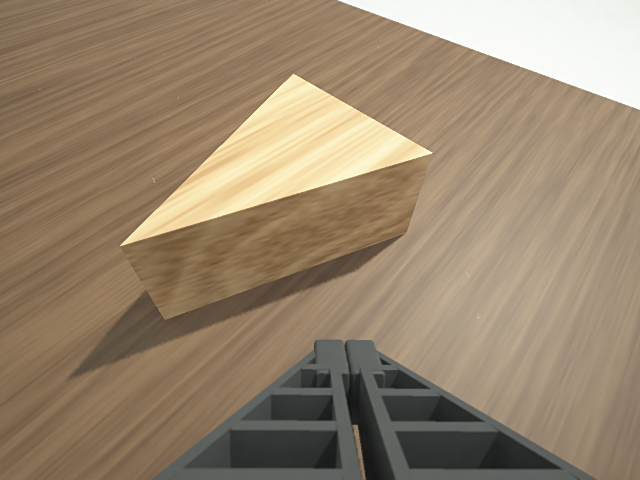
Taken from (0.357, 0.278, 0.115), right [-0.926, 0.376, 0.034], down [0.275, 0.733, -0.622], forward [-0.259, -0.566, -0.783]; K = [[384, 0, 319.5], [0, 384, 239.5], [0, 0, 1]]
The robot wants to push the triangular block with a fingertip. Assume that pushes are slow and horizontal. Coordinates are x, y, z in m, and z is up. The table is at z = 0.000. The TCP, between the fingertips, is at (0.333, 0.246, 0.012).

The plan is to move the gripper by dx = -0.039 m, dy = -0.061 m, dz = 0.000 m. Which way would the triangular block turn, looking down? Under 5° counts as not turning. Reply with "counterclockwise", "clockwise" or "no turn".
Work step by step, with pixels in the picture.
The push goes from (343, 362) to (370, 183).
In the picture, it goes mostly up.
The center of mass is at (295, 190). Projected to the push's height, it's at (295, 205).
The push's line passes right of the center of mass.
Pushing up, right of the center of mass, turns it counterclockwise.
Answer: counterclockwise

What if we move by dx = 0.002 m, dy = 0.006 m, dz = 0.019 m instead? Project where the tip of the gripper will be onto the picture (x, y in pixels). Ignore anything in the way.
(353, 357)

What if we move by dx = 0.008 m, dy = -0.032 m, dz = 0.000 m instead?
(279, 280)

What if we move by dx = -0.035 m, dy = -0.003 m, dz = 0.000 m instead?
(444, 311)
